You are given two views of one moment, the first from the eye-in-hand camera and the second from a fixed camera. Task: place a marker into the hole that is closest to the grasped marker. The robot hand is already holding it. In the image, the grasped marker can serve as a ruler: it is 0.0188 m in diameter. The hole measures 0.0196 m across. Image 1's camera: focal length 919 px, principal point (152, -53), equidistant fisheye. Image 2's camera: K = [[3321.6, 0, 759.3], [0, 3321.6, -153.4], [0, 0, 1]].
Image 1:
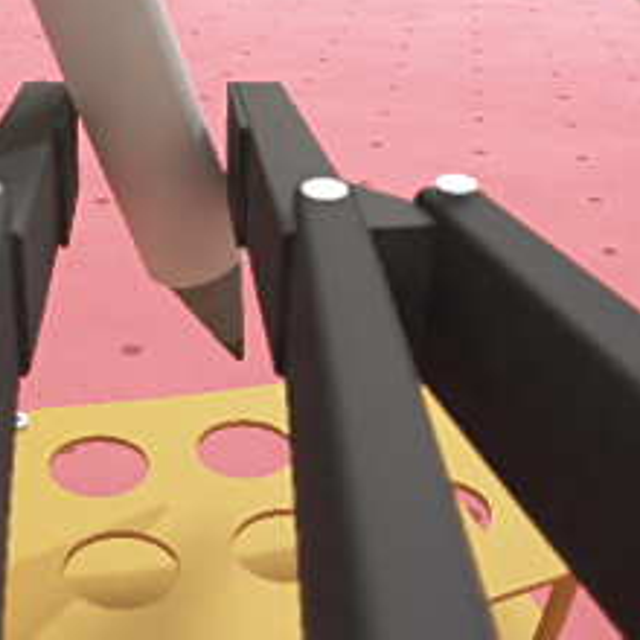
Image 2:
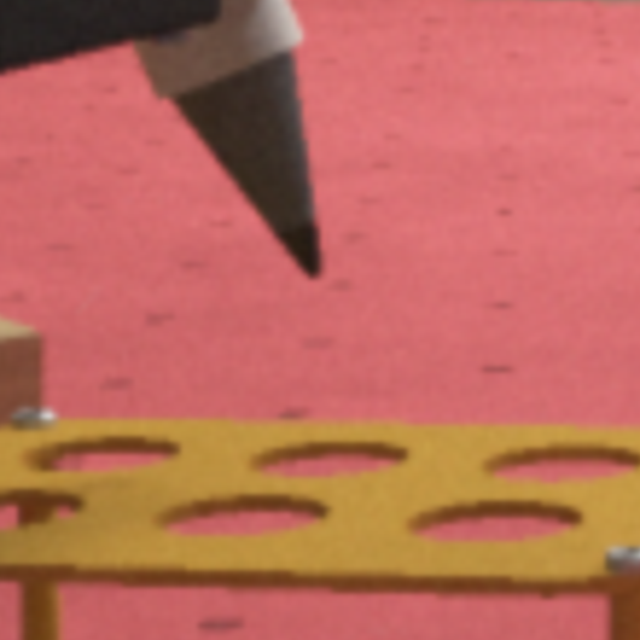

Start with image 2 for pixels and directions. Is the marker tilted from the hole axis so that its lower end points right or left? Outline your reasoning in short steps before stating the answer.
Lower end at (316, 277)
30 mm back along its center line: (220, 46)
If it were straight, that would be at (309, 27)
The difference has a component of 89.8 px left
At about 8.46 px/mm, that's 89.8 / 8.46 = 10.6 mm
Its top leans asin(10.6 / 30) = 21° that way, so its lower end points right
=> Right
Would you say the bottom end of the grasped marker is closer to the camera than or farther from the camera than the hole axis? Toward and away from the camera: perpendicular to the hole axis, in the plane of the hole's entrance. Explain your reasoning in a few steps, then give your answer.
Image 2: lower end at (316, 277), hole at (328, 458)
Image 1: lower end at (240, 357), hole at (245, 448)
Let g be the gap along the axis, d the offset away from image 2's camera, and s the offset to the right in image 2
s ≈ -0.7 mm
In image 2 it looks 21.4 mm out along the axis: 0.98 g + 0.21 d = 21.4
In image 1 it looks -1.9 mm across the axis (right is positive): -0.6 d + 0.8 s = -1.9
Solving: g = 21.4 mm, d = 2.2 mm
=> Farther
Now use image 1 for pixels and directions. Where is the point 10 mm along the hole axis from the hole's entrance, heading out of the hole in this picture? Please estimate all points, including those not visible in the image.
(247, 409)
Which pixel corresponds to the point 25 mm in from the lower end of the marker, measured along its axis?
(200, 260)
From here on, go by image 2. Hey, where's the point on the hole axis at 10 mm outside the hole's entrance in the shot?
(325, 375)
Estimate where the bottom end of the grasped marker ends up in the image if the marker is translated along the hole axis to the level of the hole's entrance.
(322, 454)
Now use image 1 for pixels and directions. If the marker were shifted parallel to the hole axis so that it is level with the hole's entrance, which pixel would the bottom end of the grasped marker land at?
(235, 443)
